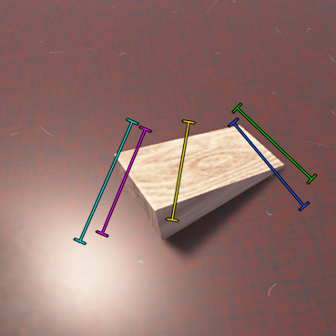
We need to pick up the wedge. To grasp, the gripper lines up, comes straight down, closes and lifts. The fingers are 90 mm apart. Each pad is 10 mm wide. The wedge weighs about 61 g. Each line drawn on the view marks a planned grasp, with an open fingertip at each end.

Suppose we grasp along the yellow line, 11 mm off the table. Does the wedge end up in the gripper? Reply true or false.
false
